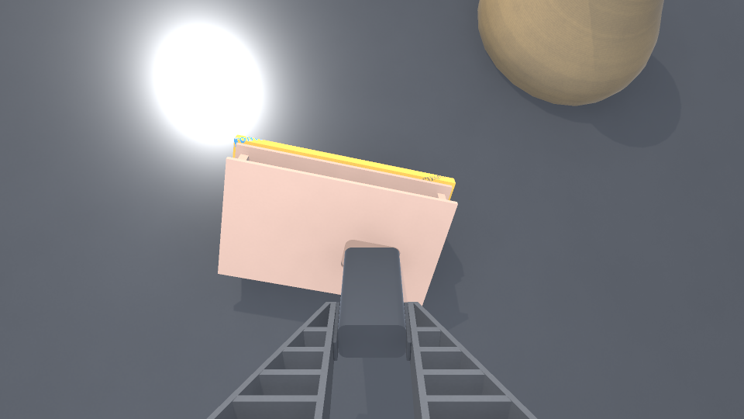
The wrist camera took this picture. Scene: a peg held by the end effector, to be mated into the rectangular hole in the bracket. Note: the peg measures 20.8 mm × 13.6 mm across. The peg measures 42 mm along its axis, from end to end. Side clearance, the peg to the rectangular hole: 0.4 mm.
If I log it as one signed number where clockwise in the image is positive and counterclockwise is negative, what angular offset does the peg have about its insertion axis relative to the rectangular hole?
-12°
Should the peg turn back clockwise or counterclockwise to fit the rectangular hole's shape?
clockwise
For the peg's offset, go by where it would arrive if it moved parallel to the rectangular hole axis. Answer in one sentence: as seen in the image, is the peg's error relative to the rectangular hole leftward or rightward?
Its error is rightward.
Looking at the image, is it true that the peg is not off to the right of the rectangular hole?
No
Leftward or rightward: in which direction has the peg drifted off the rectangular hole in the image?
Rightward
